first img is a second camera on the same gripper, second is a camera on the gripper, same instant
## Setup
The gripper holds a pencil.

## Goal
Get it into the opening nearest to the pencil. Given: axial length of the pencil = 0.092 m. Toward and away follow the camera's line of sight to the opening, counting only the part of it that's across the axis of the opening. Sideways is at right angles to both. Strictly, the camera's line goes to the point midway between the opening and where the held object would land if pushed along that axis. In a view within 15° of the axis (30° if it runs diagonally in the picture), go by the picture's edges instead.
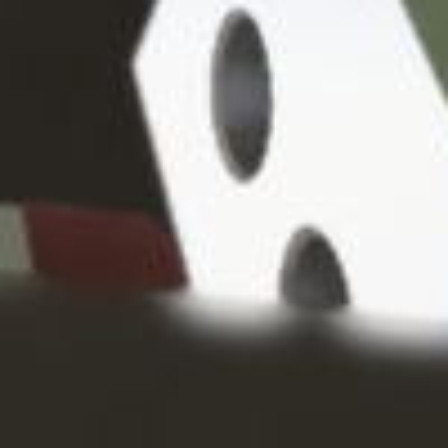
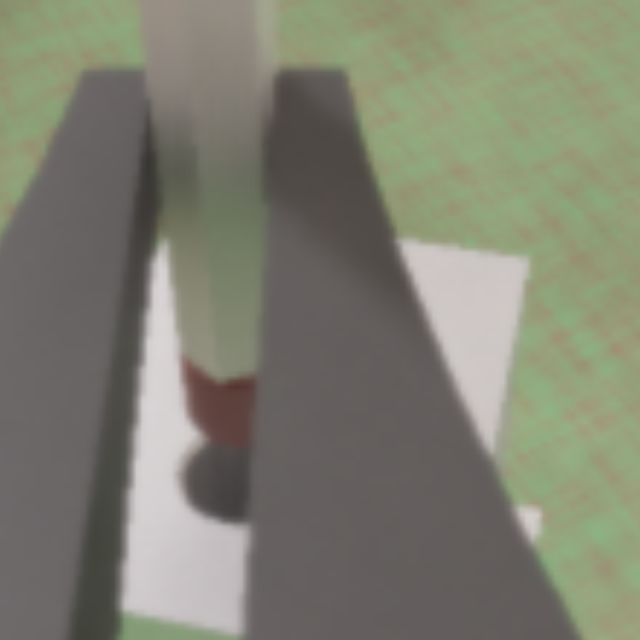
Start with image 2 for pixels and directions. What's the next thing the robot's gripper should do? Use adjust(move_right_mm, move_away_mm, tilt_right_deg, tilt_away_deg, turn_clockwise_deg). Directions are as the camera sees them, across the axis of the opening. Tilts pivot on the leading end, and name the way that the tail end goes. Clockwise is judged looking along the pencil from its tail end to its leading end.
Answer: adjust(-0.4, -0.1, 0, 0, 0)
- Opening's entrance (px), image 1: (315, 329)
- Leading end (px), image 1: (167, 304)
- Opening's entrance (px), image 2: (240, 473)
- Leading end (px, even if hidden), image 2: (240, 410)
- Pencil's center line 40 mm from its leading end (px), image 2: (209, 28)
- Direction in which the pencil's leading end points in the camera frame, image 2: [0.00, 0.76, 0.66]
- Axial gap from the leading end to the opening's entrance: 9 mm
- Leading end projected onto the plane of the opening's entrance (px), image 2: (245, 472)
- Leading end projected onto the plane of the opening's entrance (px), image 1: (316, 322)
